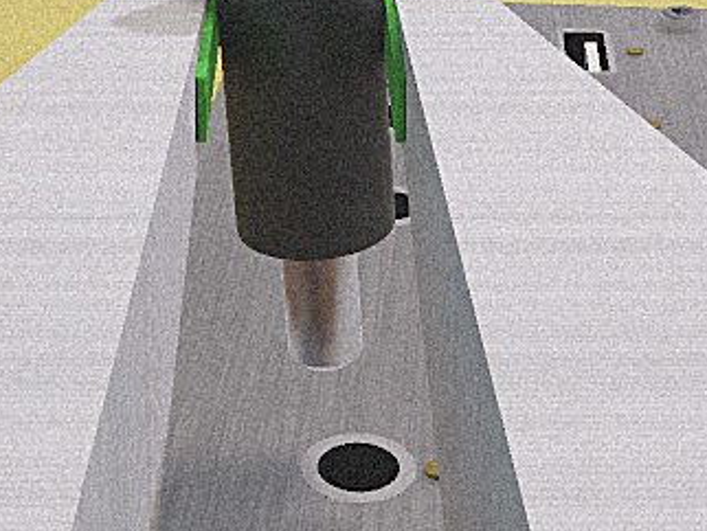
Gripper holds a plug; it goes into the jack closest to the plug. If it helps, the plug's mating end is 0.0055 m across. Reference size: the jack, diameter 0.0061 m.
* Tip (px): (326, 357)
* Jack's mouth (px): (358, 467)
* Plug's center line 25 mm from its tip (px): (302, 40)
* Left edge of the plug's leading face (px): (300, 358)
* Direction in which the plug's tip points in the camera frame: [0.07, 0.96, 0.28]
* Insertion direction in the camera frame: [0.00, 0.96, 0.28]
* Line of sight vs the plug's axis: 59 deg
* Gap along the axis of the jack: 8 mm
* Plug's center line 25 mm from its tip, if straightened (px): (328, 40)
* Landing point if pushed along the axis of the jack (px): (326, 456)
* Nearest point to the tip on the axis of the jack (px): (359, 367)

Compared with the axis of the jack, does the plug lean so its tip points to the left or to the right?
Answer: Right

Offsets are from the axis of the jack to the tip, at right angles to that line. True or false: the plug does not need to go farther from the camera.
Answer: True

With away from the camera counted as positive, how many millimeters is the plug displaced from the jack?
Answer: 1 mm
